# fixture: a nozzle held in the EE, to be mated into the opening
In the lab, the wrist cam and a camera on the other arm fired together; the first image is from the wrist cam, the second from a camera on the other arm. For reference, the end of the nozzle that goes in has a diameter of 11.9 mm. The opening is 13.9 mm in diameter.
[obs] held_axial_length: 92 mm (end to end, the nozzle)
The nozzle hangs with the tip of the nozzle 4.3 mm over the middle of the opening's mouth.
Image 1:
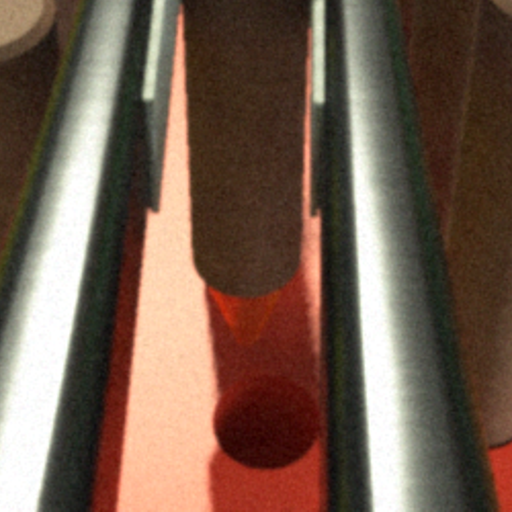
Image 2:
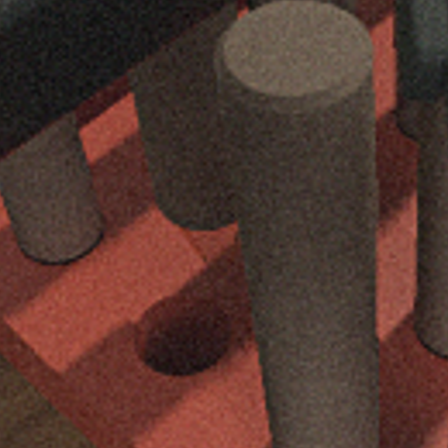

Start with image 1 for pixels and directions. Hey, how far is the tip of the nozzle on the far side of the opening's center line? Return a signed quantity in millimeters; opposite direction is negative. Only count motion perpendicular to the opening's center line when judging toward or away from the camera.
9.4
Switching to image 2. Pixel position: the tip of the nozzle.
(220, 269)
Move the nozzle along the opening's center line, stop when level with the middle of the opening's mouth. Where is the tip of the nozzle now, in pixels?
(223, 286)
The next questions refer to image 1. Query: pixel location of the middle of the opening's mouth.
(266, 421)
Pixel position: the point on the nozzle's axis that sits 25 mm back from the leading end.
(246, 216)
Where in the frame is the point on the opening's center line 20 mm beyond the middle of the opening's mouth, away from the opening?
(267, 328)
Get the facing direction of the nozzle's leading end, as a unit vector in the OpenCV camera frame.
[-0.02, 0.76, 0.65]
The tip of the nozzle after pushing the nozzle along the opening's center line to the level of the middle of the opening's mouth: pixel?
(246, 358)
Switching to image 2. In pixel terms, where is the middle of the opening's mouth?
(182, 334)
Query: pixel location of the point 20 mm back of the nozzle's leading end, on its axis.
(205, 180)
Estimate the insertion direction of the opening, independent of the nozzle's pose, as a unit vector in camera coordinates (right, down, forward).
[0.11, 0.75, 0.65]
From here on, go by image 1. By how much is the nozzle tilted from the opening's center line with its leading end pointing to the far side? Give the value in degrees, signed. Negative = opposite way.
-0.1
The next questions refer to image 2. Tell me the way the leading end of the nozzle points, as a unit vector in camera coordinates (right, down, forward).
[0.11, 0.76, 0.65]
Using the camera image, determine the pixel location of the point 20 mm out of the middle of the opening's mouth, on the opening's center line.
(162, 251)
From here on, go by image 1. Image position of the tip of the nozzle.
(246, 339)
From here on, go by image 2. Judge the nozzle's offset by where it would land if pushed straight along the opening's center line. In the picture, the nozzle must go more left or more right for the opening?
More left
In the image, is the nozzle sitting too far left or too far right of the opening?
Right
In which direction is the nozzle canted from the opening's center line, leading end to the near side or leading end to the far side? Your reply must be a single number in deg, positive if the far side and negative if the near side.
-0.1
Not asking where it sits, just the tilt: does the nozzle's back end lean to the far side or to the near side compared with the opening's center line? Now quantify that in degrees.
0.1 degrees to the far side
